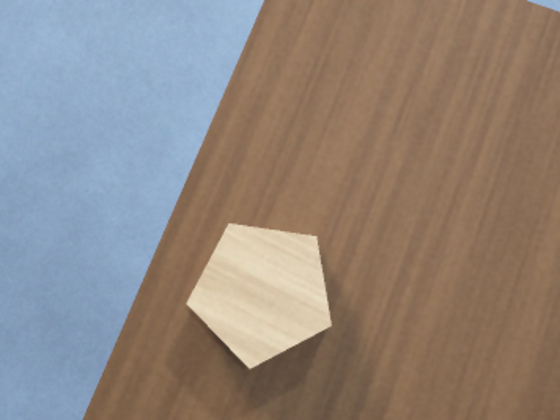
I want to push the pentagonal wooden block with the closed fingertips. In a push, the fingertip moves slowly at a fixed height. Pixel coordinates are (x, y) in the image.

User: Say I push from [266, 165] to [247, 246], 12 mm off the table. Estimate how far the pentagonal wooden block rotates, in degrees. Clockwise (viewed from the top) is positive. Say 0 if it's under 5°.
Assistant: -10
